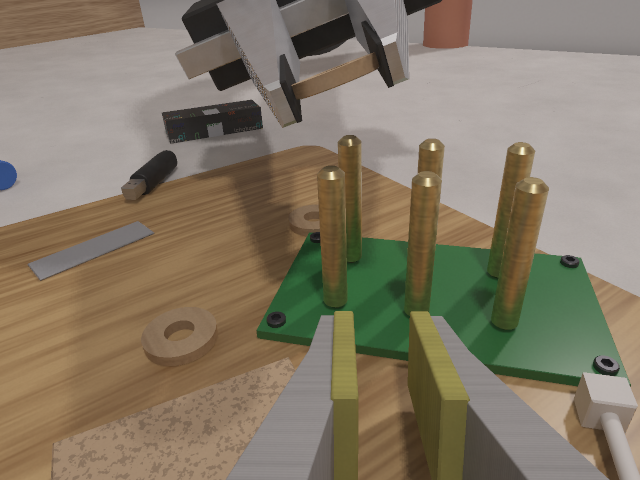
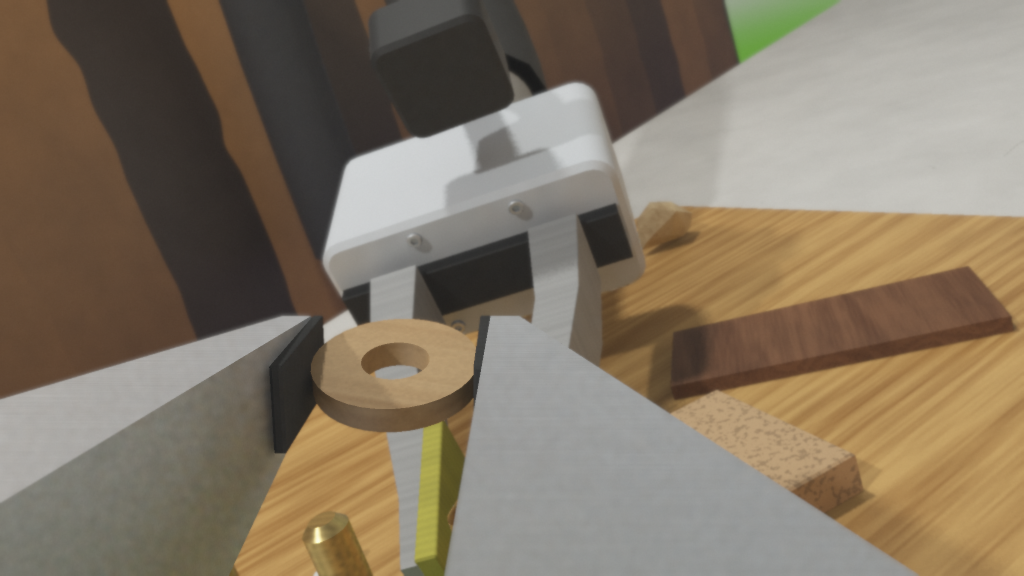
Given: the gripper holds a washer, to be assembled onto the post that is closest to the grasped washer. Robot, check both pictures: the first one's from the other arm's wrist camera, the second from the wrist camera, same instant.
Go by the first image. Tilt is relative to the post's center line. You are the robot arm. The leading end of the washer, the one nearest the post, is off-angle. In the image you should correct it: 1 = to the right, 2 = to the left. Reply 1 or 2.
2

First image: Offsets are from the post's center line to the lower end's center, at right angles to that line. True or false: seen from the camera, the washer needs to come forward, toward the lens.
True

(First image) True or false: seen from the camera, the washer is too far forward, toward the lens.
False

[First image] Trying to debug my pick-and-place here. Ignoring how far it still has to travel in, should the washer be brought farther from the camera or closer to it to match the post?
Closer

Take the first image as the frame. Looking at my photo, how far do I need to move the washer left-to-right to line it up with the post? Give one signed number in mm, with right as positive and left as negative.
-2.8 mm

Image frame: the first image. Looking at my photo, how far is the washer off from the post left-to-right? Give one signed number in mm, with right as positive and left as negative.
+2.8 mm

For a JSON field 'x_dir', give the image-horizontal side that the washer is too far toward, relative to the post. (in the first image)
right

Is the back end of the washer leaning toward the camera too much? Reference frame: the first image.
No

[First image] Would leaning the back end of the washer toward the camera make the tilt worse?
No
